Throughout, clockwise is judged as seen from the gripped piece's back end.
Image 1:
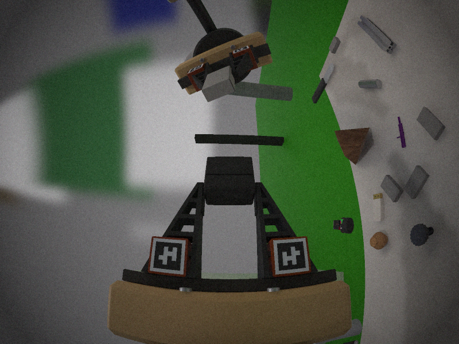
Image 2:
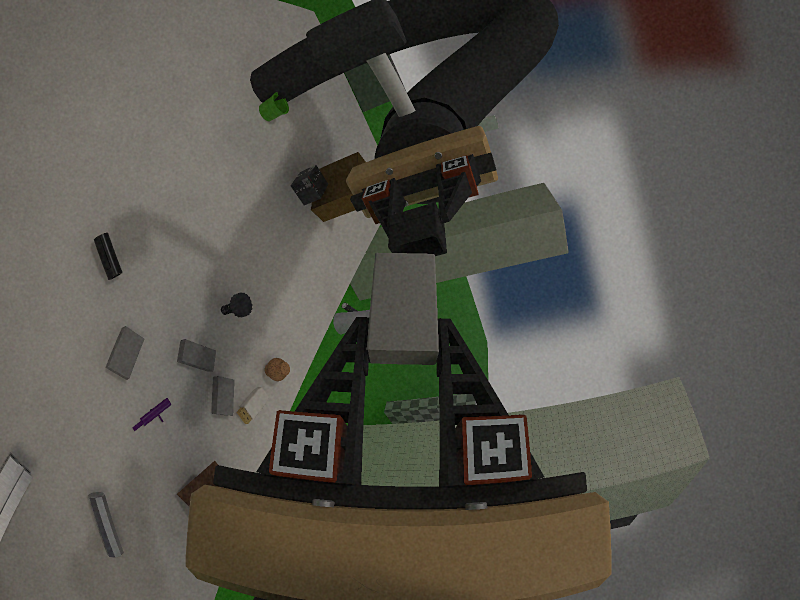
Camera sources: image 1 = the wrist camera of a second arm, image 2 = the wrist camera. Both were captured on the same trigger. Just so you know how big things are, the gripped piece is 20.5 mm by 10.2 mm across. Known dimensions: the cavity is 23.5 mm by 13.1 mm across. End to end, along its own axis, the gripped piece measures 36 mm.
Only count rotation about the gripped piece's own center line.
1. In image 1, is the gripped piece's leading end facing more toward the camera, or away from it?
Toward
